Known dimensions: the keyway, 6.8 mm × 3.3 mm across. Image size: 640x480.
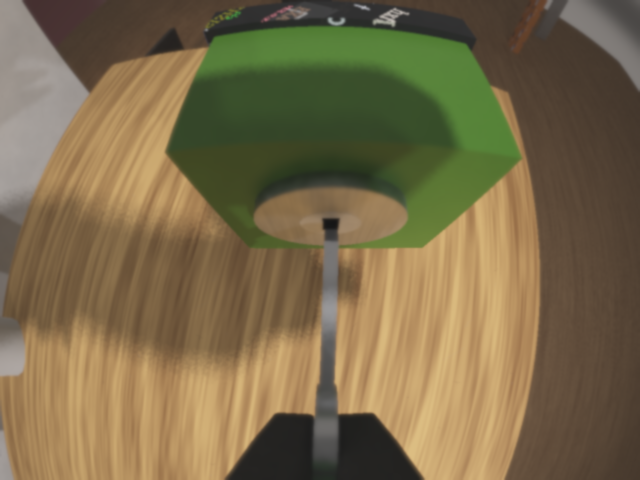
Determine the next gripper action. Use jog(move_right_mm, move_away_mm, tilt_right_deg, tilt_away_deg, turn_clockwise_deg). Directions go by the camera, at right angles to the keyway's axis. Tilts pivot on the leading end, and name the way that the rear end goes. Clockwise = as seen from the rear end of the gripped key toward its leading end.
jog(-0.1, 0.1, 2, 0, 0)
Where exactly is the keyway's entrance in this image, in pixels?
(330, 224)
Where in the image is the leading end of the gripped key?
(331, 231)
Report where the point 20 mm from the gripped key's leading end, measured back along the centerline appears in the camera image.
(328, 336)
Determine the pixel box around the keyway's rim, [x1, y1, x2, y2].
[322, 217, 340, 229]
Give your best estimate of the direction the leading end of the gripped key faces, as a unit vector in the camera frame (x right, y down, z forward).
[0.03, -0.95, 0.30]
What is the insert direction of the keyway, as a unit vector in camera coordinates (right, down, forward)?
[0.00, -0.95, 0.30]
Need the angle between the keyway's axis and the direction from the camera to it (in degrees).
69
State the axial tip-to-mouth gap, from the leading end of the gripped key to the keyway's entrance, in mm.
1.5
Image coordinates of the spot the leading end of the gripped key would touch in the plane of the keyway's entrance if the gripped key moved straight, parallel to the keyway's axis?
(331, 223)
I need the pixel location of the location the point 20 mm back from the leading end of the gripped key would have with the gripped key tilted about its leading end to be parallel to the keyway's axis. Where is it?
(331, 336)
